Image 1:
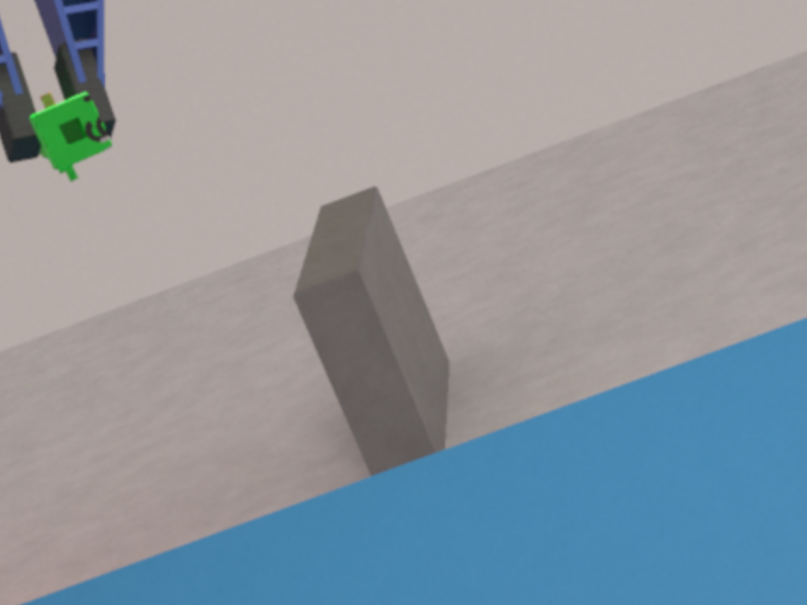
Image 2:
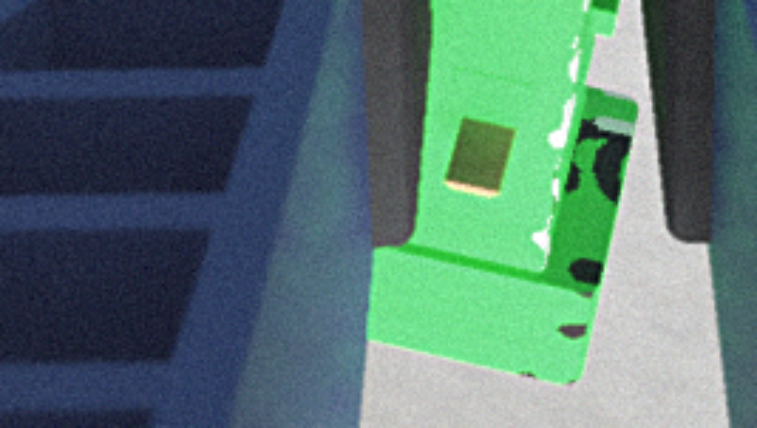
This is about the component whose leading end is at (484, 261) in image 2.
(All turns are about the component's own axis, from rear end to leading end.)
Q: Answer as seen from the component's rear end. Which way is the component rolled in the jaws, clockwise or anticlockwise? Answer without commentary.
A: clockwise
